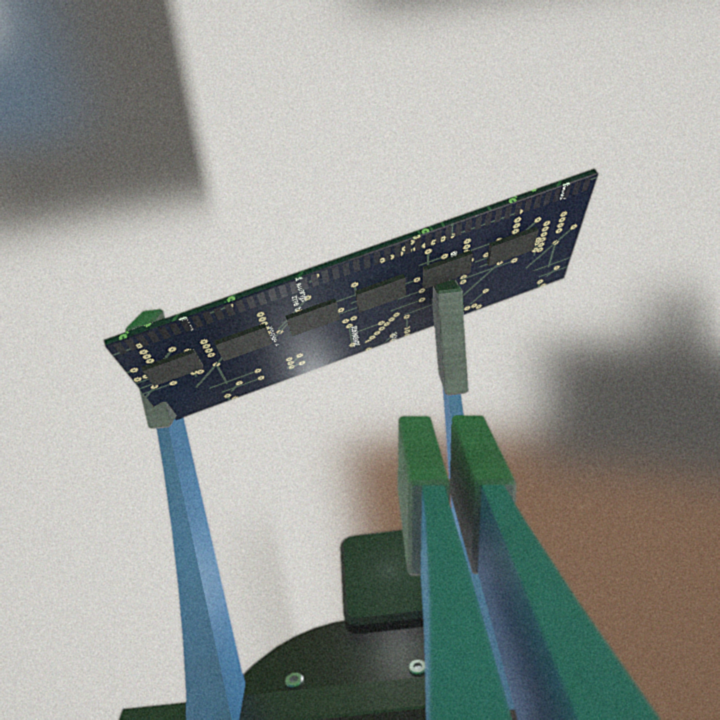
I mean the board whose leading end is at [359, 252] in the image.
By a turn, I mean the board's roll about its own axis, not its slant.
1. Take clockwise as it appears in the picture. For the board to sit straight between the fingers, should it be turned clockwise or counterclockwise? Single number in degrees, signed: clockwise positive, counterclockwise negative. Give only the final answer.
15
